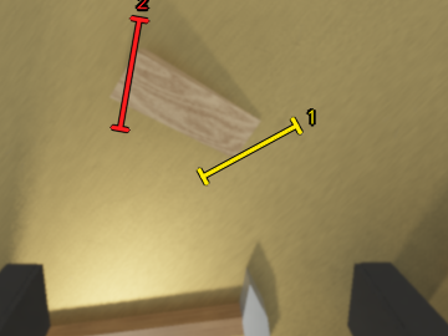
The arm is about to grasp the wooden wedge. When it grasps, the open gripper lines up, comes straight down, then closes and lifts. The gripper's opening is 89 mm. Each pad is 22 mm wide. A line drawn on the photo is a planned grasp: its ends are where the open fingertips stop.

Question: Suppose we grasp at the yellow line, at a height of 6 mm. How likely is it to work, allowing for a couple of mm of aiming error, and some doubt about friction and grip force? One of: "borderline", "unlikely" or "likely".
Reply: unlikely
